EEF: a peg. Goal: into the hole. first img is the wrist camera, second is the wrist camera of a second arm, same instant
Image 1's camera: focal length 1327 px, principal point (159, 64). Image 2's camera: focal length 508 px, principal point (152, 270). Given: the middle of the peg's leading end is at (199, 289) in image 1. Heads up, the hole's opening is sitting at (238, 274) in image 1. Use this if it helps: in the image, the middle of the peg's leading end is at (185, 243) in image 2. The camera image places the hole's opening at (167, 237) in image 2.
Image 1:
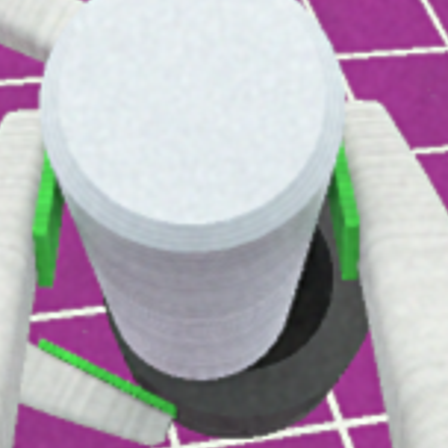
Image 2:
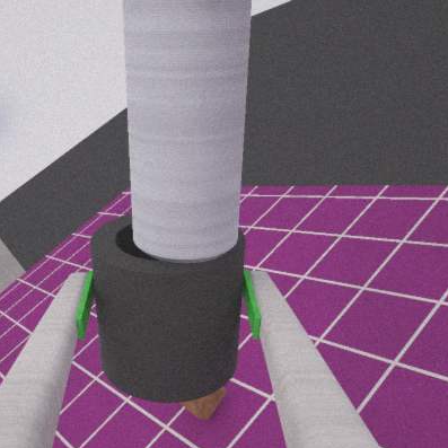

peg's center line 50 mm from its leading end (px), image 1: (196, 207)
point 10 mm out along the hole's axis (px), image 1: (240, 260)
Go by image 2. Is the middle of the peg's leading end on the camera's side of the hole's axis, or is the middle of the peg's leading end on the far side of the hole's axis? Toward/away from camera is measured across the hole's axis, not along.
camera's side
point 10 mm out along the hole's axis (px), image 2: (167, 202)
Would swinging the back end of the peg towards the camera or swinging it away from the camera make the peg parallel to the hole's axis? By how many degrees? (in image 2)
0°
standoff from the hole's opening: 0 mm
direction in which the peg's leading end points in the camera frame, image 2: [0.02, 0.88, 0.47]
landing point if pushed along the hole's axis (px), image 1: (199, 289)
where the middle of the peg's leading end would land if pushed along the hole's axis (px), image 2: (185, 243)
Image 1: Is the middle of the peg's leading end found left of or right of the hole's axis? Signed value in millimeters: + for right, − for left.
-6
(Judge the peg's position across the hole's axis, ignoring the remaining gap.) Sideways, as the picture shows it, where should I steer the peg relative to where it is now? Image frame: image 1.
Further right
